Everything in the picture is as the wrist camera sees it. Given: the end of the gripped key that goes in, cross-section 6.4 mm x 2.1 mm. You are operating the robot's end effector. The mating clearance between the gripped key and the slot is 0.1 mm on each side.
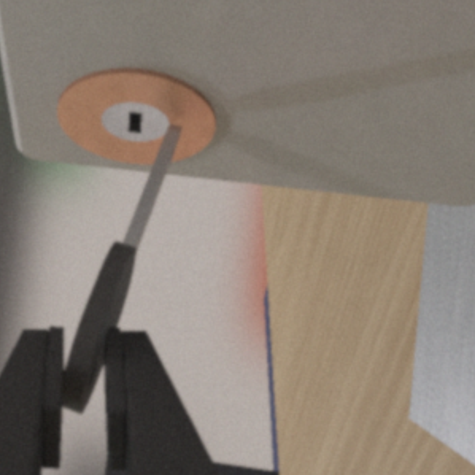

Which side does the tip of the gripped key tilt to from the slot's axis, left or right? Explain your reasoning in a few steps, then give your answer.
Tip at [176, 128]
50 mm back along its center line: [78, 382]
If it were straight, that would be at [148, 408]
The difference has a component of 72.4 px left
At about 6.85 px/mm, that's 72.4 / 6.85 = 10.6 mm
Its back end leans asin(10.6 / 50) = 12° that way, so its tip points right
Answer: right
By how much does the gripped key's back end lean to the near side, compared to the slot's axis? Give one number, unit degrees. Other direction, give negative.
4
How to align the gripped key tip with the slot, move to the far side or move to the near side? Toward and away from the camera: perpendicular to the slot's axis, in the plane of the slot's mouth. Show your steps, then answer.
Tip at [176, 128], slot at [135, 122]
Gap along the axis ≈ 1.7 mm
Pushed straight in, it lands at [176, 120]
Its miss has a component of 6.3 px to the near side
Scale that way ≈ 3.13 px/mm
Offset = 6.3 / 3.13 = 2.0 mm
Answer: far side
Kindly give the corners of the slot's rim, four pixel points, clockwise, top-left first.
[129, 111], [142, 112], [140, 133], [128, 131]
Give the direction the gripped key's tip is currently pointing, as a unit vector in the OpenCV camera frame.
[0.36, -0.77, 0.53]
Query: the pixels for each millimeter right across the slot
5.5
